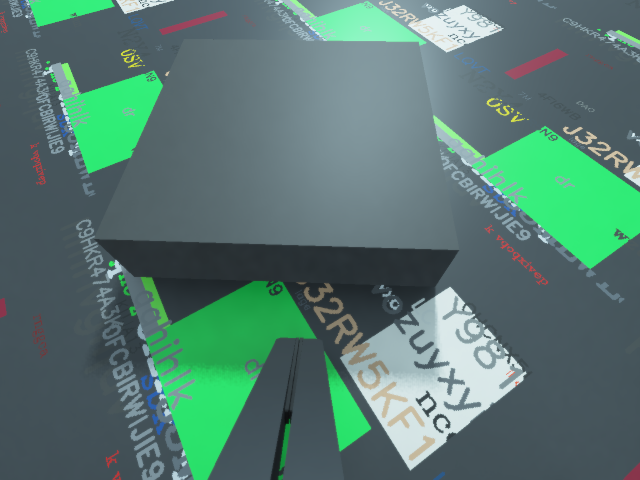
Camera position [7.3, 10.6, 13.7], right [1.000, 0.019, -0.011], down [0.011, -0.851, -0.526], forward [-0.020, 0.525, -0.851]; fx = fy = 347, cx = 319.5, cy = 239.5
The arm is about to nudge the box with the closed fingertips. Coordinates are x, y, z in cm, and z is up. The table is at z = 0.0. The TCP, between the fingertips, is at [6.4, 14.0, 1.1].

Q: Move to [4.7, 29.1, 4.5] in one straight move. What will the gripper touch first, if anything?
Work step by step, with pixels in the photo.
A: Path of the gripper's tip: [299, 343] to [278, 24]
Height above the table: 1.1 cm to 4.5 cm
After 2.8 cm, a finger hits the box at [297, 261].
Answer: The box

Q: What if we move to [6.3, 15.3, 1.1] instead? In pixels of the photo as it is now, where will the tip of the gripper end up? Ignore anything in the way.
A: [299, 307]
